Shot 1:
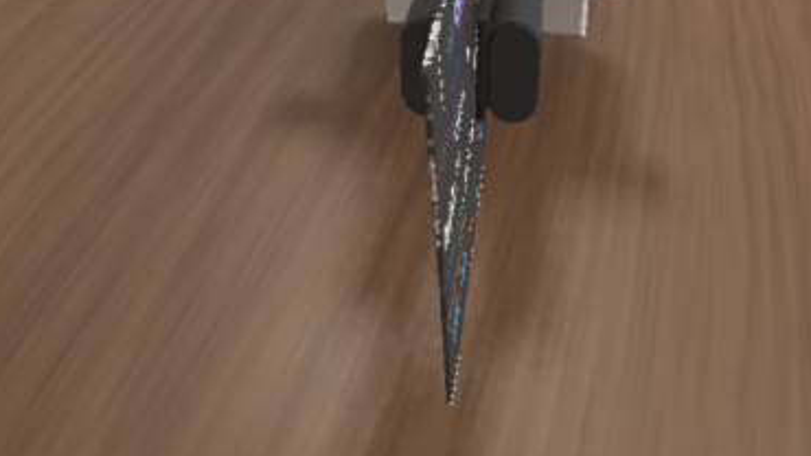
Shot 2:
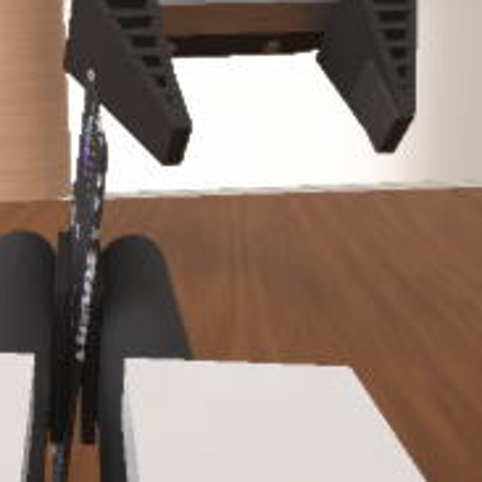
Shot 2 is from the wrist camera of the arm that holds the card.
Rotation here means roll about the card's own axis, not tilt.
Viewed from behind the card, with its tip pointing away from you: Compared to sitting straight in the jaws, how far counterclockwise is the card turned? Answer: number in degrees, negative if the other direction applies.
-4.2
